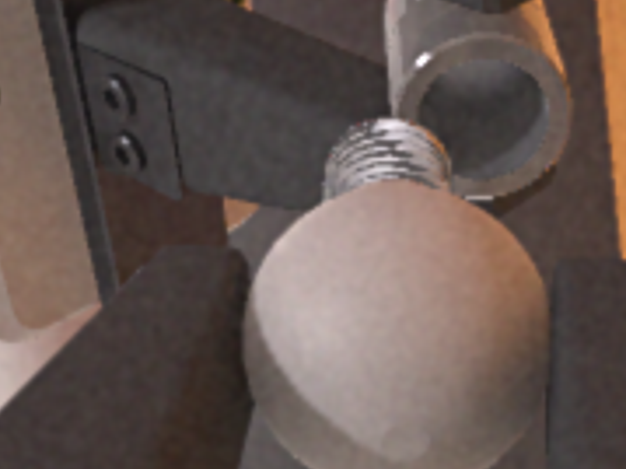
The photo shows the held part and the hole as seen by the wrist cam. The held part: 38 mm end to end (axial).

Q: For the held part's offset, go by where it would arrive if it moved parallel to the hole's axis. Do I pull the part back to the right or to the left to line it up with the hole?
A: right
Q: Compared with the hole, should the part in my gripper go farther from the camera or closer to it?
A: It should go closer to the camera.
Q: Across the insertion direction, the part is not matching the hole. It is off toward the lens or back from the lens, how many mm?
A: Back from the lens, 1.0 mm.
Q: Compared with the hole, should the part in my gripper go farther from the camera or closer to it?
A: It should go closer to the camera.
